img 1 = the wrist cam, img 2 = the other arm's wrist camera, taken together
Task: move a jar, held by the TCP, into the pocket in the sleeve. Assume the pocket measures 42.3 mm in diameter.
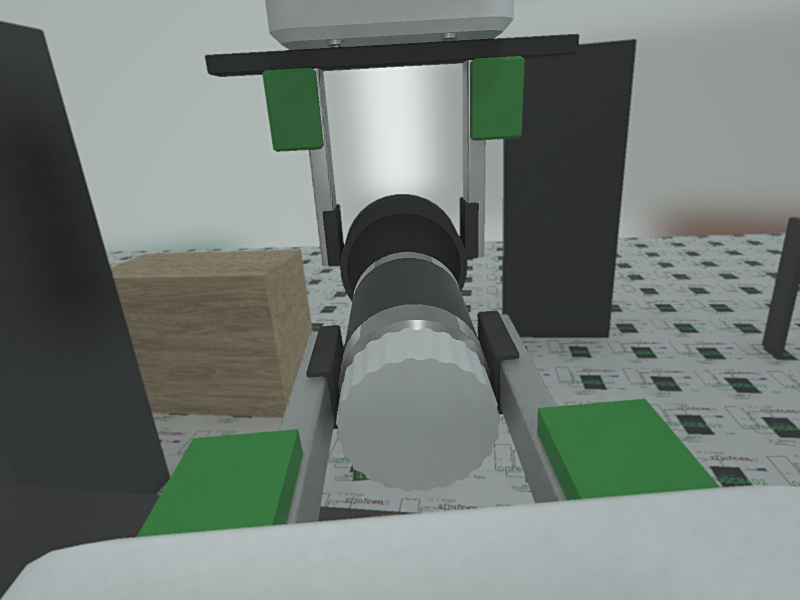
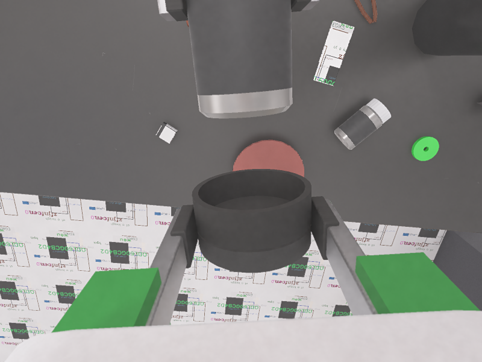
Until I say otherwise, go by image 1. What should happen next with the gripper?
It's lined up and straight, so guide it straight in.
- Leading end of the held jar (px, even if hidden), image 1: (406, 301)
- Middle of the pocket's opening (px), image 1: (403, 269)
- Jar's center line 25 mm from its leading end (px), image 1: (410, 338)
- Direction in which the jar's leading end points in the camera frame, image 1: [-0.02, -0.40, 0.92]
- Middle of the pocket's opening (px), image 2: (251, 186)
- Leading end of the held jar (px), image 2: (245, 112)
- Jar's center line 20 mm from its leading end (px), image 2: (241, 52)
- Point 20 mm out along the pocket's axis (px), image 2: (247, 137)
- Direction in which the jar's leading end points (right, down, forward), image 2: [0.08, 0.94, 0.34]
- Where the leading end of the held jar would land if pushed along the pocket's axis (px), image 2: (251, 186)
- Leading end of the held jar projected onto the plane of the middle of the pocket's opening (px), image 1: (403, 269)
